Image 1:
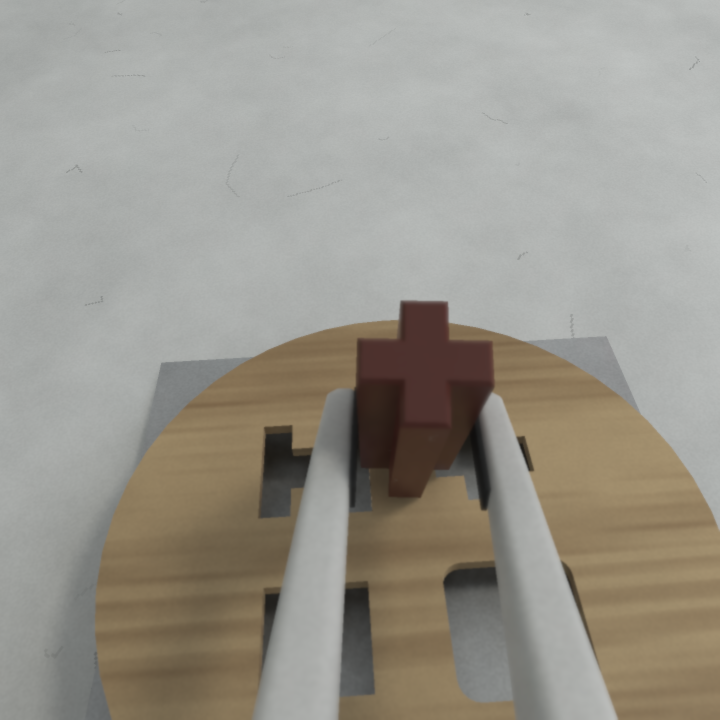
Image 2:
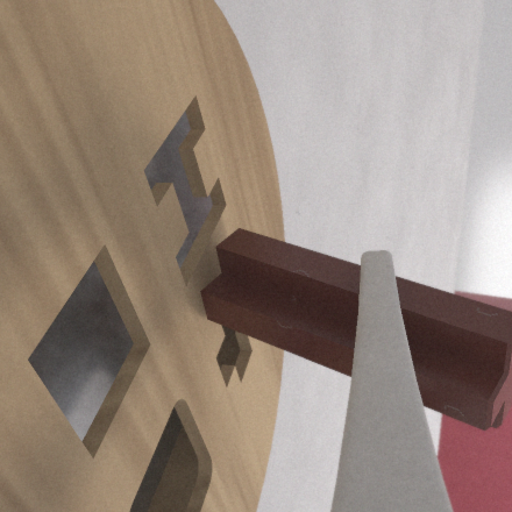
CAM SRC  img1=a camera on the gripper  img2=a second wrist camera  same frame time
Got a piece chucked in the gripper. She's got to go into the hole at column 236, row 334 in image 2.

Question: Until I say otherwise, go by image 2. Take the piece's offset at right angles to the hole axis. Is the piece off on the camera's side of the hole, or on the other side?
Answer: the camera's side

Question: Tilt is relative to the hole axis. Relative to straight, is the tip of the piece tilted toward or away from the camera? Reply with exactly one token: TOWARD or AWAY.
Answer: AWAY

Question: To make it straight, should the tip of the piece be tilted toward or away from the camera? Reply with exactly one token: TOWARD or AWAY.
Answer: TOWARD

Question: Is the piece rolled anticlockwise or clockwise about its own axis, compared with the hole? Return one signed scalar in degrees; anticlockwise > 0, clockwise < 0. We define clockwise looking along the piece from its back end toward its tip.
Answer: -5.0

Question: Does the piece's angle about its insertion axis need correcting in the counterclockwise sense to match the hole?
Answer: Yes.

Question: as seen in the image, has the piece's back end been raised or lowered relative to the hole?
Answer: it's been lowered.

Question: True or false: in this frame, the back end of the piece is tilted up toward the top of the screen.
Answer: False
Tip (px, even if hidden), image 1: [404, 454]
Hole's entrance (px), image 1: [481, 456]
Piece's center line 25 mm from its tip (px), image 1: [411, 424]
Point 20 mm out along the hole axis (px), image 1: [491, 402]
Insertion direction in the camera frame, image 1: [0.03, 0.68, 0.74]
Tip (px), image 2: [233, 276]
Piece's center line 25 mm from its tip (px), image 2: [337, 313]
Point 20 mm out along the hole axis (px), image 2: [323, 339]
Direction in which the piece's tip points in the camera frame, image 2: [-0.85, -0.28, 0.46]
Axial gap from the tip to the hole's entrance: 0.4 cm
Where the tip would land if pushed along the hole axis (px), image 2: [216, 275]
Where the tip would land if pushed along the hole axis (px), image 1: [404, 463]
